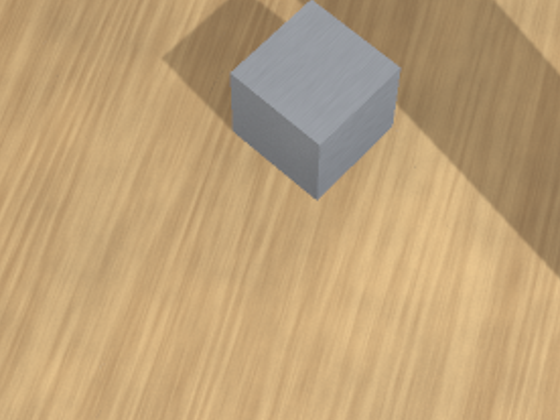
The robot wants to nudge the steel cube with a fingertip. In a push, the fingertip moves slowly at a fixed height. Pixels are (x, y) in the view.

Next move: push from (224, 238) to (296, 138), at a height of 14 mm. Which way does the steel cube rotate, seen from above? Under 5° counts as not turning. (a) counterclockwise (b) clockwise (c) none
c
